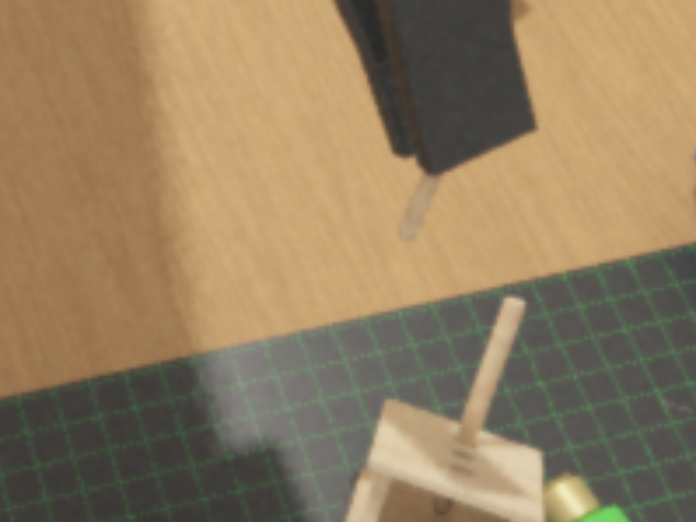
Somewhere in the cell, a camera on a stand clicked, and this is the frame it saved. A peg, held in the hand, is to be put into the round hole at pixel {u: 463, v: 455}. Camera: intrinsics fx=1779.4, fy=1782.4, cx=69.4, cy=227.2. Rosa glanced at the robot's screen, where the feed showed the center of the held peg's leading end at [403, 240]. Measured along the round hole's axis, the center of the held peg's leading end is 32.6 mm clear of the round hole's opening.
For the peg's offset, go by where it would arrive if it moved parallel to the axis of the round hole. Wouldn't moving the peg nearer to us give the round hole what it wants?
Yes
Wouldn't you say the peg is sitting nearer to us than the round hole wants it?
No
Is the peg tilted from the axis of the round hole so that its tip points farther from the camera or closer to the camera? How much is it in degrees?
Hard to tell from this view: somewhere between 19° closer and 22° farther. A closer look or another angle would help.
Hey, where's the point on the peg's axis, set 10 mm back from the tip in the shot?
[422, 197]
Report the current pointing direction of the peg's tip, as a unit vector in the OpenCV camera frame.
[-0.32, 0.88, 0.35]
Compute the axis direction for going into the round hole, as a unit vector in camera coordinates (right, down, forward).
[-0.28, 0.93, 0.22]
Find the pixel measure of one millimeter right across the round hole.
5.3
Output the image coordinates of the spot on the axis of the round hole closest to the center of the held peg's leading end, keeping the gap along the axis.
[519, 300]
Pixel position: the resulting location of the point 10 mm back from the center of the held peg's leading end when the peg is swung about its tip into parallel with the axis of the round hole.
[419, 194]
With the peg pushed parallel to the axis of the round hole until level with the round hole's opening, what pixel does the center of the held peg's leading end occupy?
[353, 385]
